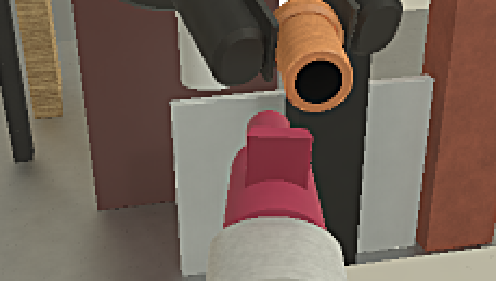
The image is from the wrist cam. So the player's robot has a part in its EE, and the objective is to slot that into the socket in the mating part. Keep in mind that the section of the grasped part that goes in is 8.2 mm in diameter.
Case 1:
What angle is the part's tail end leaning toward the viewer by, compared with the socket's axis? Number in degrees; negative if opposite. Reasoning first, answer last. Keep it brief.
Leading end at (268, 130)
30 mm back along its center line: (272, 215)
If it were straight, that would be at (286, 226)
The difference has a component of 13.2 px toward the viewer
At about 5.42 px/mm, that's 13.2 / 5.42 = 2.4 mm
Its tail end leans asin(2.4 / 30) = 5° that way, so its leading end points away from the viewer
Final answer: 5

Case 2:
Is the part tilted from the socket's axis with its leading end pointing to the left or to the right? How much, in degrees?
3 deg right

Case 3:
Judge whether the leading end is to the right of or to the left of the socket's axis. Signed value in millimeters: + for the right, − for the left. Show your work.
Leading end at (268, 130), socket at (318, 82)
Gap along the axis ≈ 2.6 mm
Pushed straight in, it lands at (267, 123)
Its miss has a component of 60.3 px to the left
Scale that way ≈ 5.56 px/mm
Offset = 60.3 / 5.56 = 10.8 mm
Final answer: -10.8

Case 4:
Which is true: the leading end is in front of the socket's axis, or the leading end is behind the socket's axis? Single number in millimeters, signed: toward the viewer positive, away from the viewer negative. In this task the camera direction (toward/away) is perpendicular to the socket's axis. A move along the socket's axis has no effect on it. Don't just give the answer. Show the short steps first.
Leading end at (268, 130), socket at (318, 82)
Gap along the axis ≈ 2.6 mm
Pushed straight in, it lands at (267, 123)
Its miss has a component of 25.6 px away from the viewer
Scale that way ≈ 4.88 px/mm
Offset = 25.6 / 4.88 = 5.2 mm
Final answer: -5.2
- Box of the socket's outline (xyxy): [294, 59, 342, 103]
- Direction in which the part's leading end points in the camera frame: [0.08, -0.53, 0.84]
